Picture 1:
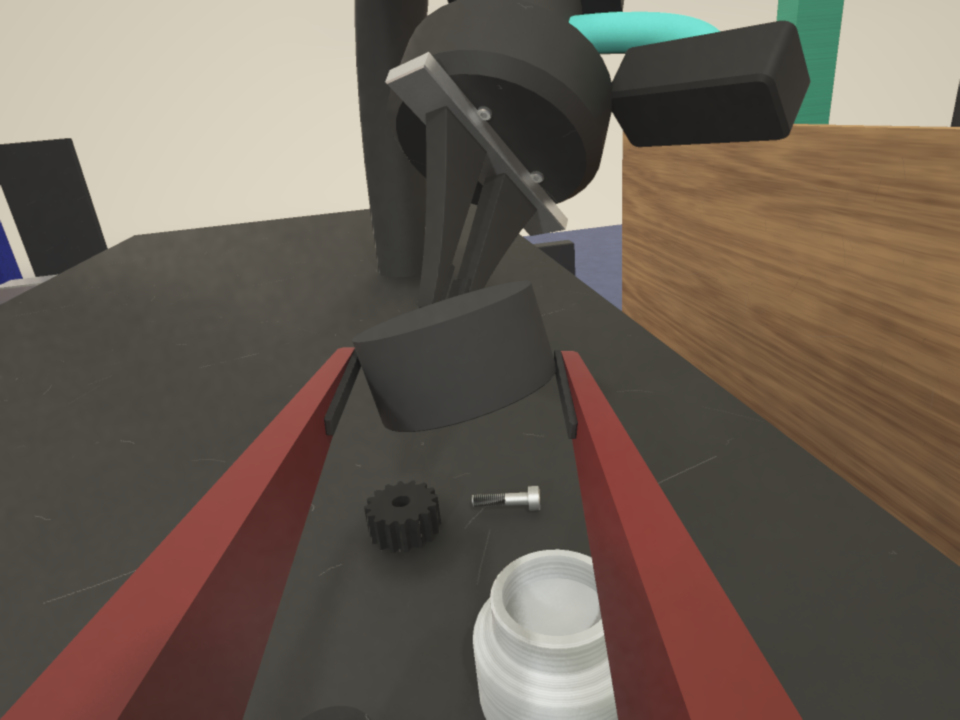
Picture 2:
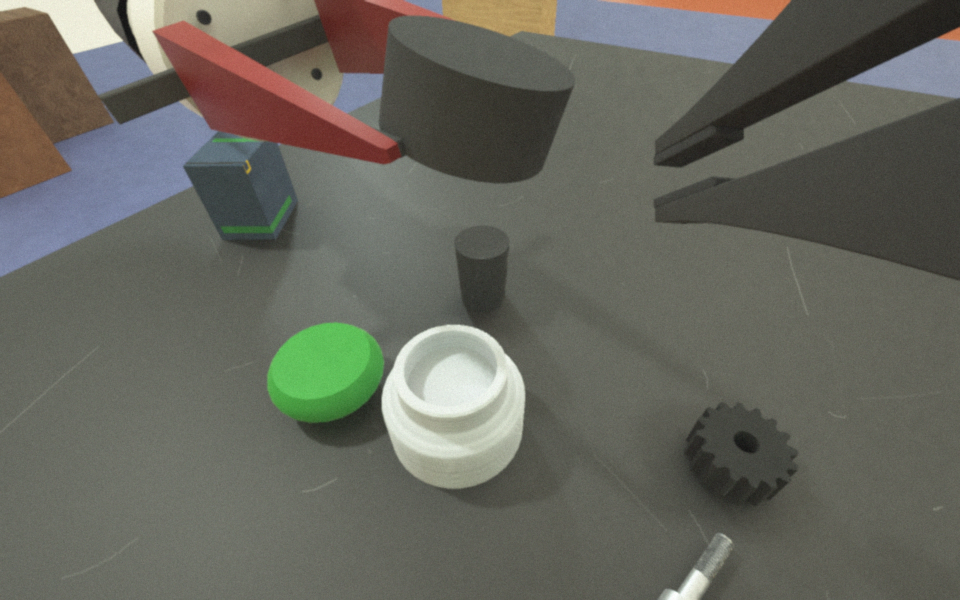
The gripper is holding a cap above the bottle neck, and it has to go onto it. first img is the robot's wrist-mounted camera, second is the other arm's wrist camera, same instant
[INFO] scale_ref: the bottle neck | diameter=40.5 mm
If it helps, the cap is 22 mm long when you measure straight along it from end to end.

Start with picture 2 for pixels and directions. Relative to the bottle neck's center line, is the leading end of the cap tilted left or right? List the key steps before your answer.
Leading end at (464, 138)
20 mm back along its center line: (483, 58)
If it were straight, that would be at (459, 56)
The difference has a component of 23.5 px right
At about 4.22 px/mm, that's 23.5 / 4.22 = 5.6 mm
Its tail end leans asin(5.6 / 20) = 16° that way, so its leading end points left
Answer: Left

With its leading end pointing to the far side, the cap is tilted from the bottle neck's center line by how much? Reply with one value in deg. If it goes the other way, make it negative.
-1

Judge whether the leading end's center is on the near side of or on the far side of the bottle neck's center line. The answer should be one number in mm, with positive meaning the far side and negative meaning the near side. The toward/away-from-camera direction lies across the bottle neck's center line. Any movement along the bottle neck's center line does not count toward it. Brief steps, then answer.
Picture 2: leading end at (464, 138), bottle neck at (450, 365)
Picture 1: leading end at (469, 393), bottle neck at (555, 592)
Let g be the gap along the axis, d the offset away from picture 2's camera, and s the offset to the right in picture 2
s ≈ 9.7 mm
In picture 2 it looks 59.2 mm out along the axis: 0.61 g + 0.79 d - 0.04 s = 59.2
In picture 1 it looks 46.6 mm out along the axis: 0.72 g - 0.56 d + 0.4 s = 46.6
Solving: g = 73.7 mm, d = 18.5 mm
Answer: 18.5

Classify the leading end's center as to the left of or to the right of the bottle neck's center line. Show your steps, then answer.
Leading end at (464, 138), bottle neck at (450, 365)
Gap along the axis ≈ 73.7 mm
Pushed straight on, it lands at (473, 324)
Its miss has a component of 26.4 px right
Scale that way ≈ 2.71 px/mm
Offset = 26.4 / 2.71 = 9.7 mm
Answer: Right
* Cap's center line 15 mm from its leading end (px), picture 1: (450, 336)
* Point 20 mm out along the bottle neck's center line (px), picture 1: (553, 540)
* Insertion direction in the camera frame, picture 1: [0.08, 0.92, 0.39]
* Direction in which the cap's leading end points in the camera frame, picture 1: [0.30, 0.93, 0.21]
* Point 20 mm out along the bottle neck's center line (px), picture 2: (445, 328)
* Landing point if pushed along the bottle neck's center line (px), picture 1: (492, 617)

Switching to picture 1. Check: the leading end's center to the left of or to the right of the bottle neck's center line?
Left
